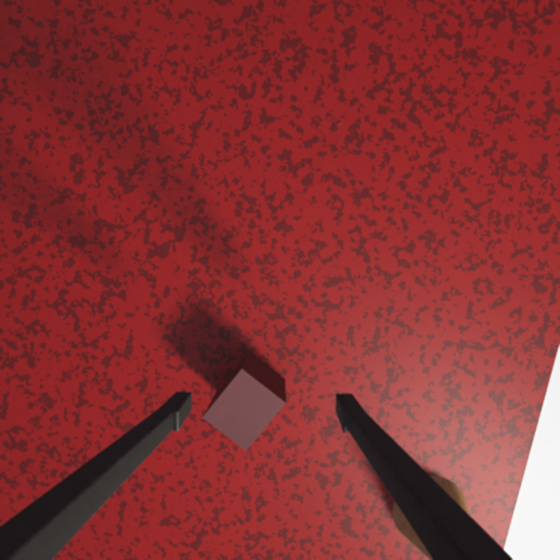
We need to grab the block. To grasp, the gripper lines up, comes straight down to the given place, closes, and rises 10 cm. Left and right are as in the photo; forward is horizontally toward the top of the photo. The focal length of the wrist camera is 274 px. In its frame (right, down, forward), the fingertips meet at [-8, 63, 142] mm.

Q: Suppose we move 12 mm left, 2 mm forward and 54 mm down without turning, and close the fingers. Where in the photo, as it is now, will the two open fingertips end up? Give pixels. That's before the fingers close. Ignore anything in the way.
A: [200, 360] and [304, 360]

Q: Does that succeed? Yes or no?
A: No

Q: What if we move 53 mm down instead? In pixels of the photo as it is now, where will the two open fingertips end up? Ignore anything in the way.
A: [216, 363] and [321, 363]

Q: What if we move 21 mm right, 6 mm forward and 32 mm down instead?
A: [242, 365] and [359, 366]

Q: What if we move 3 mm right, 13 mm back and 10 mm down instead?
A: [203, 414] and [337, 415]

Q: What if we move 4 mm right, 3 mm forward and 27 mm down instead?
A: [212, 374] and [333, 375]

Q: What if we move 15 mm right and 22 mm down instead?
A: [230, 381] and [354, 383]

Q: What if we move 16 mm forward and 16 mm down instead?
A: [200, 358] and [330, 360]

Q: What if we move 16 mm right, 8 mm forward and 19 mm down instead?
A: [230, 371] and [357, 372]
